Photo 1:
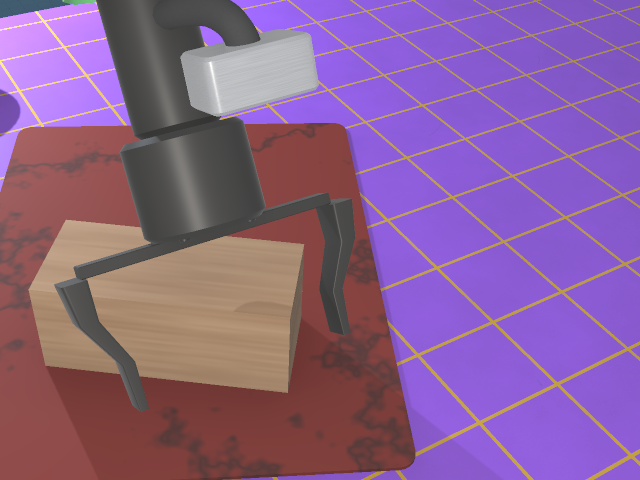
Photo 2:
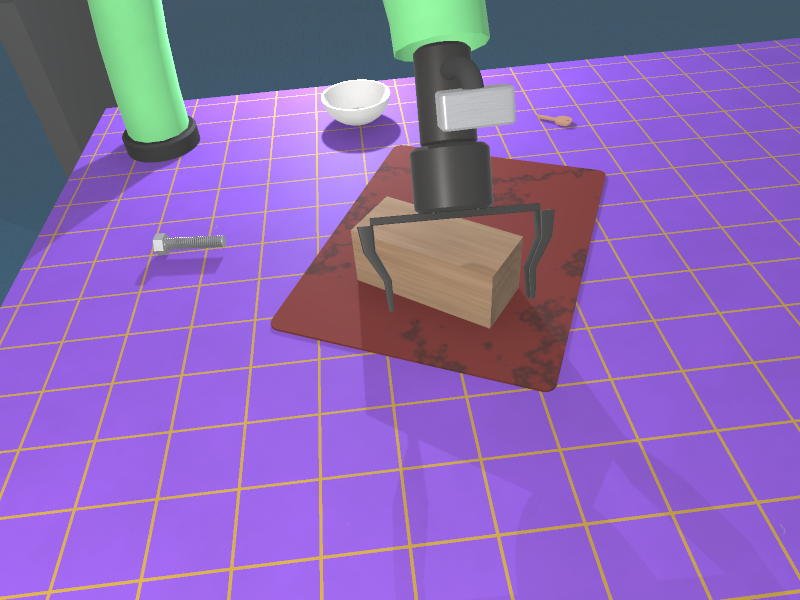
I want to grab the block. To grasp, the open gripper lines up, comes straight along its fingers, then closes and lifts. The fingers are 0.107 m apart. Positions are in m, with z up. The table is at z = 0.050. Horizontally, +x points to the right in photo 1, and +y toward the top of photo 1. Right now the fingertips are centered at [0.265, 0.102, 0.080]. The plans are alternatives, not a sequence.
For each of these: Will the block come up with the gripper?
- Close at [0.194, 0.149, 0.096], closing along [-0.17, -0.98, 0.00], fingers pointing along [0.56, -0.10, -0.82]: Yes
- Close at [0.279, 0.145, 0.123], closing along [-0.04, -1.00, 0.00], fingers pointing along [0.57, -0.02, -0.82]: No
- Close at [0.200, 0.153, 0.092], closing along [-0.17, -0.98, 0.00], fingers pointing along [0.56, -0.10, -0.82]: Yes
